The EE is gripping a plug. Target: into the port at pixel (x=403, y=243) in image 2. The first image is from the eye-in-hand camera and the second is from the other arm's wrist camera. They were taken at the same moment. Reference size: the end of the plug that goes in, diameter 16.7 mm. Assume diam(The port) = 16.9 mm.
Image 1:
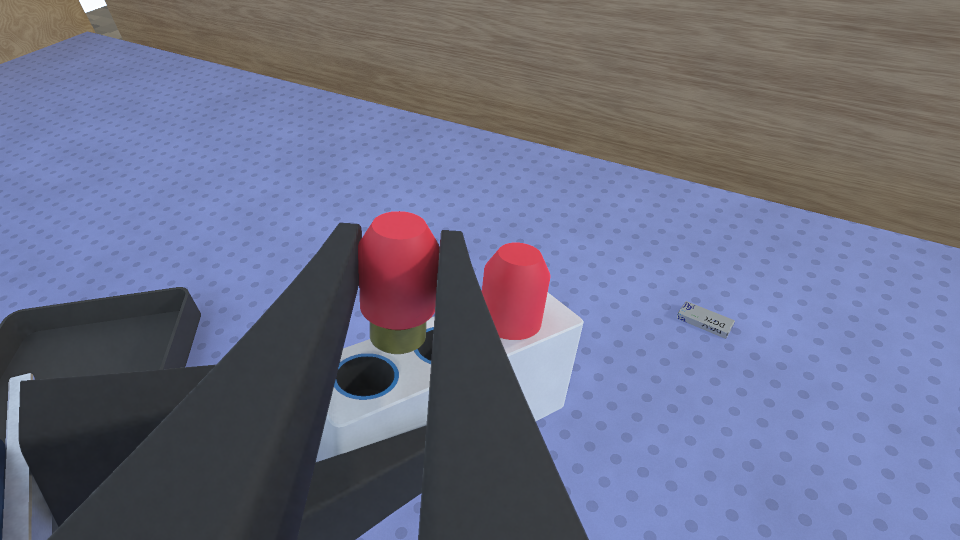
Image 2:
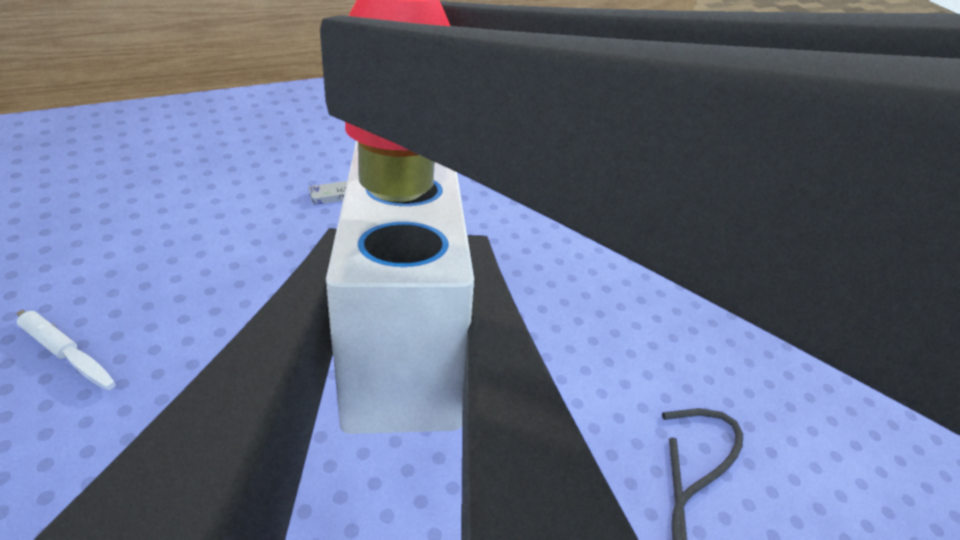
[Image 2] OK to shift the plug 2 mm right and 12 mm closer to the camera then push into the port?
Yes. It's already straight, so go ahead.
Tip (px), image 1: (397,340)
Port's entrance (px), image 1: (365,375)
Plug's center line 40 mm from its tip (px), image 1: (399,226)
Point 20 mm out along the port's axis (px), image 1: (364,322)
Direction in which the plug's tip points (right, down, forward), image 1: [-0.09, 0.81, 0.57]
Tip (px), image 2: (396,189)
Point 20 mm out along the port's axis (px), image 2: (403,155)
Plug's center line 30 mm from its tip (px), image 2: (398,52)
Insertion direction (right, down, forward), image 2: [-0.06, 0.84, 0.54]
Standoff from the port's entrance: 7 mm
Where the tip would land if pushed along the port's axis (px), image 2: (396,217)
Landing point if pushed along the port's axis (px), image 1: (397,358)
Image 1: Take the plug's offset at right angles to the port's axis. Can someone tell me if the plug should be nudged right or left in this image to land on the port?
It should be nudged left.
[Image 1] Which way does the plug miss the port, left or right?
right
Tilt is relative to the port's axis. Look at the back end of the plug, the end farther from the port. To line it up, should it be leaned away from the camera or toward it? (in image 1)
Away
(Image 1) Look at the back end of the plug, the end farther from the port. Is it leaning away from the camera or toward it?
Toward it
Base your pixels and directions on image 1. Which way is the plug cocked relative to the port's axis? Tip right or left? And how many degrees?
0°
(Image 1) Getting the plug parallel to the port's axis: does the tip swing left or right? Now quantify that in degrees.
0°
